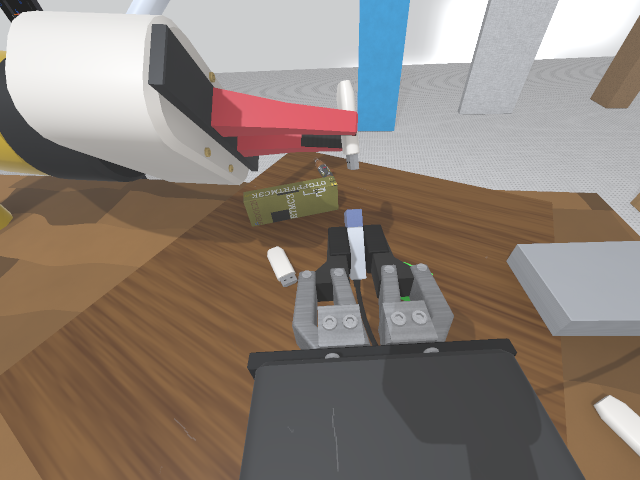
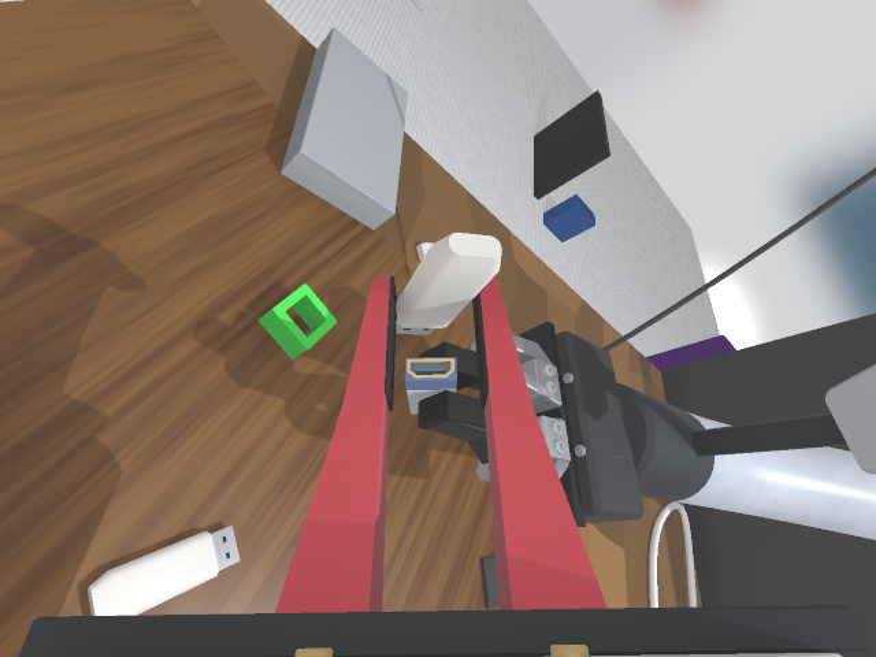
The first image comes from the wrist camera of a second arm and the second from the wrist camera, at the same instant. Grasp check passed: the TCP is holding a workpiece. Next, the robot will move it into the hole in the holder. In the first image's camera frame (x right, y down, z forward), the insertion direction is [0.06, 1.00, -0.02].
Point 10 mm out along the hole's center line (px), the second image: (430, 356)
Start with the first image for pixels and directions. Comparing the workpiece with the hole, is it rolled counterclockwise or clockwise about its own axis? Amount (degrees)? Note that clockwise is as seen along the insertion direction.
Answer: Counterclockwise, 6°
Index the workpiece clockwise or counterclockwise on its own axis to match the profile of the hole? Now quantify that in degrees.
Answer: Clockwise, 6°
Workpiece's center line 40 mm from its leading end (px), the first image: (345, 97)
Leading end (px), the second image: (412, 327)
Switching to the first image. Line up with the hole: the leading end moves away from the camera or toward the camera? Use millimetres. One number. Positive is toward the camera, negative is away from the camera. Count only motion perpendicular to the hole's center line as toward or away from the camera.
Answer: 5
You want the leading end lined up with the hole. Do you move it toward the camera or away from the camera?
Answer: Toward
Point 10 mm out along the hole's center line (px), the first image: (351, 193)
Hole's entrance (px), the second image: (430, 368)
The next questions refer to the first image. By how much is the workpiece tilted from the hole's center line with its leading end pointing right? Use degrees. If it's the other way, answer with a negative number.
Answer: 3
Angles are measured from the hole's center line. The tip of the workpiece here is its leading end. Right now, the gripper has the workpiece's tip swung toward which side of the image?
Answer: Right
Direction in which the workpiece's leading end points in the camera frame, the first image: [0.15, 0.94, 0.31]
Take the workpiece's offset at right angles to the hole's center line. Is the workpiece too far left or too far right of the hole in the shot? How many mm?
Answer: Right, 2 mm
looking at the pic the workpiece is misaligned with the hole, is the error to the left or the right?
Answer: to the right
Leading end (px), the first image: (352, 168)
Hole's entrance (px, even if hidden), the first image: (352, 210)
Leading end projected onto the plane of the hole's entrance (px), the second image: (416, 362)
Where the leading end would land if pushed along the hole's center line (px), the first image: (355, 211)
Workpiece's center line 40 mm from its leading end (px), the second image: (462, 262)
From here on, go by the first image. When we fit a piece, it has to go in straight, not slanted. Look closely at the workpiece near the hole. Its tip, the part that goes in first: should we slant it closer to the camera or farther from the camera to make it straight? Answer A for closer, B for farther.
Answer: A
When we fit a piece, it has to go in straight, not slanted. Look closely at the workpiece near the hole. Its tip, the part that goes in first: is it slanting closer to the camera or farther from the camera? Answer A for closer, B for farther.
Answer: B
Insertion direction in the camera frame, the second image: [0.01, 0.48, 0.88]
